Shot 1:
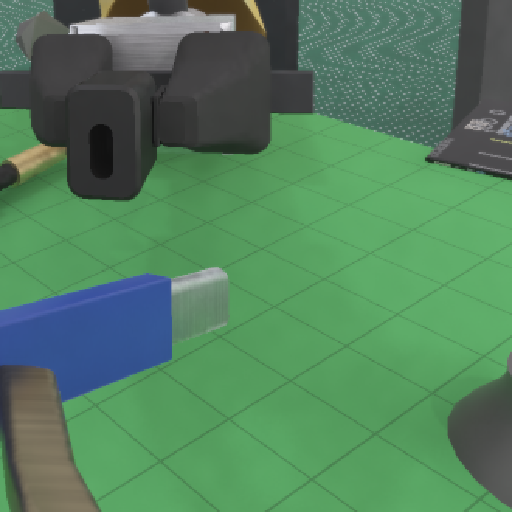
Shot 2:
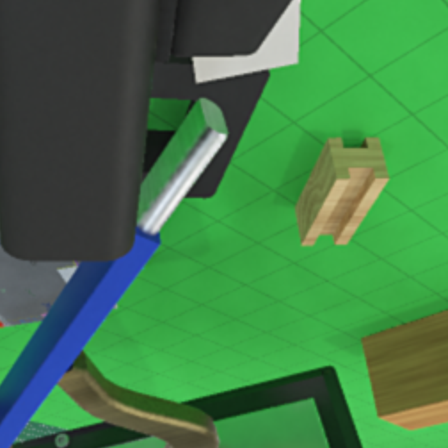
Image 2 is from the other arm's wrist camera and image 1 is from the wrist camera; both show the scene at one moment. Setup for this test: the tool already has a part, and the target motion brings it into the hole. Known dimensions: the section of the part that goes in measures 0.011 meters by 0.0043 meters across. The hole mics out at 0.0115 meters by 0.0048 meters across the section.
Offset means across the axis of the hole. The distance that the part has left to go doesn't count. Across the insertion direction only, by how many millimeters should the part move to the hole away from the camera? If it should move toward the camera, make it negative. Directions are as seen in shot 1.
-15.9 mm

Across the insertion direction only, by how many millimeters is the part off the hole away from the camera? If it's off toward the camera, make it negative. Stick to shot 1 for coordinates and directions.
+15.9 mm

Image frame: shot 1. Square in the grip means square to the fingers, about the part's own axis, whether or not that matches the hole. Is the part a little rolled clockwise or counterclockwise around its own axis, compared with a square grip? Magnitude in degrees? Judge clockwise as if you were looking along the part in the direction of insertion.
counterclockwise, 1°

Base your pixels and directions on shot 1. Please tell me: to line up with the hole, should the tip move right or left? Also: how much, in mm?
left, 30.2 mm

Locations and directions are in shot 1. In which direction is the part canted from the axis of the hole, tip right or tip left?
right

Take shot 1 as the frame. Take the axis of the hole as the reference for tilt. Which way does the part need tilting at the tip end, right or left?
Left

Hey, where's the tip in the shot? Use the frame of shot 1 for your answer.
(218, 296)

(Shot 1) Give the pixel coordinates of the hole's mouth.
(101, 151)

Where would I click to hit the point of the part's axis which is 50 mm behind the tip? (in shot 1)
(49, 351)

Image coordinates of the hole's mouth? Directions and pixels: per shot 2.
(66, 185)

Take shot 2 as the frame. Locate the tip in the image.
(213, 116)

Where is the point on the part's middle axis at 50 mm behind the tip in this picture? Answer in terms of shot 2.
(69, 323)

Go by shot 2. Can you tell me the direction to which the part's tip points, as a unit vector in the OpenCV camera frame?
[0.44, -0.65, -0.62]

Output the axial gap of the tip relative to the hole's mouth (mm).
7.7 mm

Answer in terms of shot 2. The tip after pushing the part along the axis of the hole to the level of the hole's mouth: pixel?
(222, 71)

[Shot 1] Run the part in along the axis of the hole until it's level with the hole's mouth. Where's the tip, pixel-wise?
(220, 282)
